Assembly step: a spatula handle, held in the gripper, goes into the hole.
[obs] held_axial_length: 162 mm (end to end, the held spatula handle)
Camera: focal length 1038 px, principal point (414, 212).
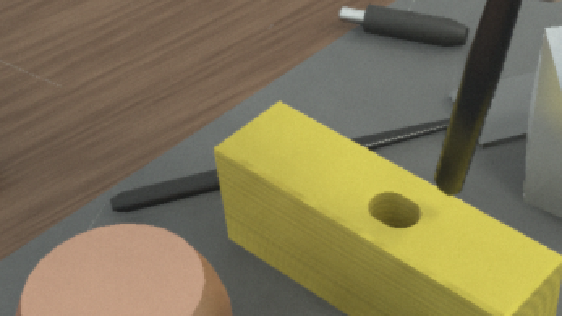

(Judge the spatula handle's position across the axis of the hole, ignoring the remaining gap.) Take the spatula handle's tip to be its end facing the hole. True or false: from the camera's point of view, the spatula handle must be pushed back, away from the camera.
True
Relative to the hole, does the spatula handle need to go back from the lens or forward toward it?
Back from the lens, 1.8 mm.
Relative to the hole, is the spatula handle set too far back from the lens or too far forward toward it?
Too far forward toward the lens, 1.8 mm.
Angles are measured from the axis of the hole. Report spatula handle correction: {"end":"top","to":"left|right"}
{"end":"top","to":"left"}
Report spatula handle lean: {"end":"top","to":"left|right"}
{"end":"top","to":"right"}
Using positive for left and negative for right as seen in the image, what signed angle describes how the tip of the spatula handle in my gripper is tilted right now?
6°
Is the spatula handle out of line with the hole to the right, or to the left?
right
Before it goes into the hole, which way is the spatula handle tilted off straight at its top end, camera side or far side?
Camera side
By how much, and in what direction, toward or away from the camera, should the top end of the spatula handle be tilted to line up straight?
20° away from the camera
